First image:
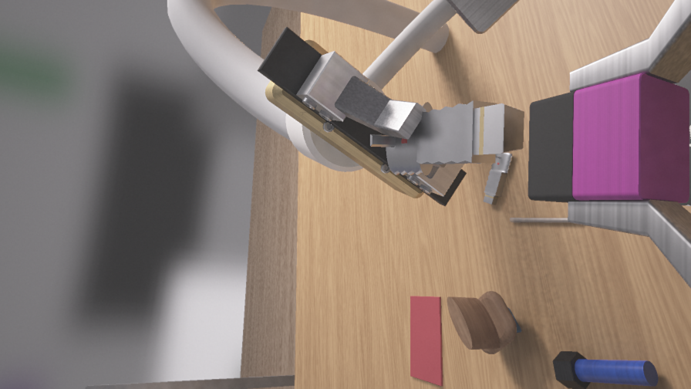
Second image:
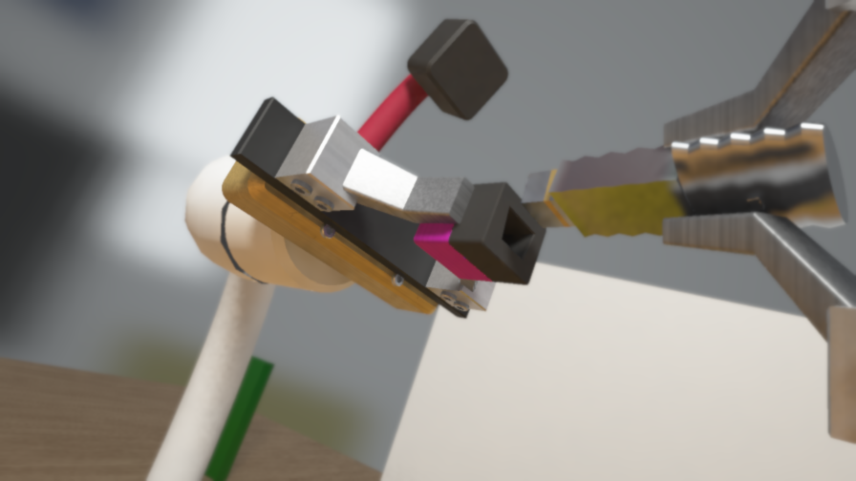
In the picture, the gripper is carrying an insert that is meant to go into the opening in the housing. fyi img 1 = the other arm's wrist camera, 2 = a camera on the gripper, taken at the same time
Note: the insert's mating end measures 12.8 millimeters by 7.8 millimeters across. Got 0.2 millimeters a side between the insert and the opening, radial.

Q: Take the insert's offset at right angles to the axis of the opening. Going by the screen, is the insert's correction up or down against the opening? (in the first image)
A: The correction is down on the screen.
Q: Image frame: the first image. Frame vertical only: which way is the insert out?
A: Toward the top
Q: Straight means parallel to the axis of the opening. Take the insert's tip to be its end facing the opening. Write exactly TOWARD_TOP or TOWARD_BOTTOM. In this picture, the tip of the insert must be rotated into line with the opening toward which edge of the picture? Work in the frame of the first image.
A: TOWARD_TOP
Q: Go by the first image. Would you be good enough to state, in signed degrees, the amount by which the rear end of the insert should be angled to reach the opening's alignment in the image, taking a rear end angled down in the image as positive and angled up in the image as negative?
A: +4°
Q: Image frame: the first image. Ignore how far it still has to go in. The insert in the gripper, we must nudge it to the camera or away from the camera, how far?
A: Away from the camera, 3.5 mm.
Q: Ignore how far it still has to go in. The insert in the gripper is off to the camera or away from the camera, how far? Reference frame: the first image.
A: To the camera, 3.5 mm.
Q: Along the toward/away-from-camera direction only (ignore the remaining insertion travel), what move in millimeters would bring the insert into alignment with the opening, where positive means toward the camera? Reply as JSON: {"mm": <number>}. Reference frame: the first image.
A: {"mm": -3.5}
